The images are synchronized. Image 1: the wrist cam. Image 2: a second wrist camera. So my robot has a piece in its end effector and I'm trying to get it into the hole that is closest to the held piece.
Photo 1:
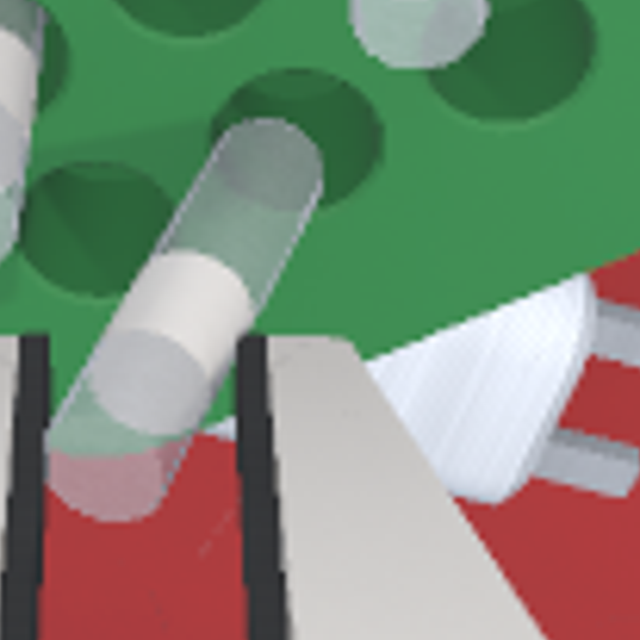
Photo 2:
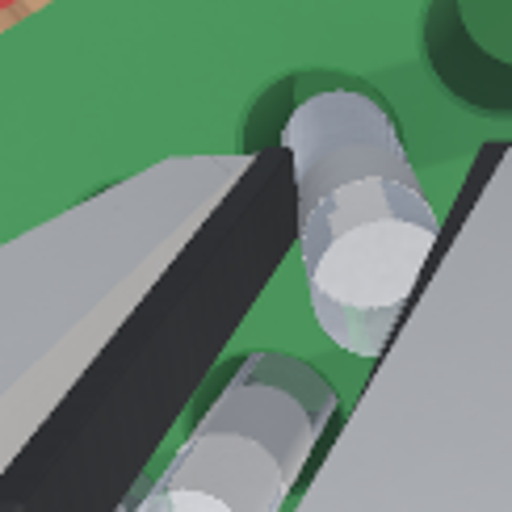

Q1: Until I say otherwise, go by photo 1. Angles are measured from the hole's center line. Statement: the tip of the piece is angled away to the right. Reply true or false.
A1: true
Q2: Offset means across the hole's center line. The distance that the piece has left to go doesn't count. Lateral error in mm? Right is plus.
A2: -1.8 mm
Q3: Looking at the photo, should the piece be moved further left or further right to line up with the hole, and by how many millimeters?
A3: Further right, 1.8 mm
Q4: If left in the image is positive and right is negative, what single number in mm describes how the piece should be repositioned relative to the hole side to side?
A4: -1.8 mm
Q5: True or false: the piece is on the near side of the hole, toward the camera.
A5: False
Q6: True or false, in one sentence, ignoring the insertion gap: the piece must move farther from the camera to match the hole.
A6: False, it must not move farther from the camera.
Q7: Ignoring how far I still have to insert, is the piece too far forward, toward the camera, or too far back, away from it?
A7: It's too far back.
